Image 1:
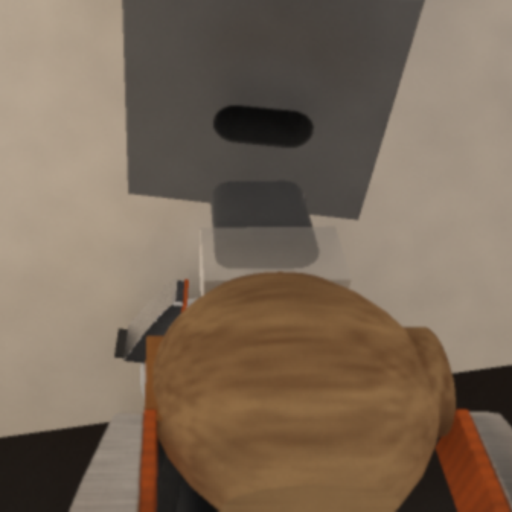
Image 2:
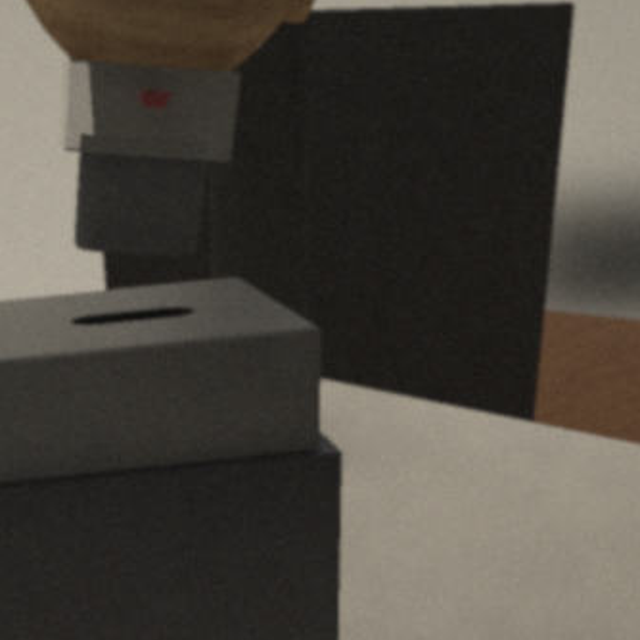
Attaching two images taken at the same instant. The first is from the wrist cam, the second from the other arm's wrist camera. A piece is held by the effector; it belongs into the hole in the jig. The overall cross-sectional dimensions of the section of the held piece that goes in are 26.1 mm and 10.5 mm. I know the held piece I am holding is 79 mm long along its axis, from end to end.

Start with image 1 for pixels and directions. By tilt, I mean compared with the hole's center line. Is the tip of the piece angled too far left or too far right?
Too far left

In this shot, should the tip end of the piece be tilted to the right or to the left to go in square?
It should be tilted to the right.

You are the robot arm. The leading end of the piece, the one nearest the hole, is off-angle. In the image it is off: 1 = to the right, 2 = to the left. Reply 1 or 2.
2

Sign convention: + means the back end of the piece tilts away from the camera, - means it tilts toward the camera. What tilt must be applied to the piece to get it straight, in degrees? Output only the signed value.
-2

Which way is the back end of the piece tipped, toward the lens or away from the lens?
Away from the lens

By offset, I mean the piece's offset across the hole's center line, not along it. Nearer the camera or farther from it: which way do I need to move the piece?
Nearer the camera.

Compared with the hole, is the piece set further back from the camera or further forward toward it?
Further back

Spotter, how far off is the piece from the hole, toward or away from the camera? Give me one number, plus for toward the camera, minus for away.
-12.1 mm

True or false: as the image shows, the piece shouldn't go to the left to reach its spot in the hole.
True
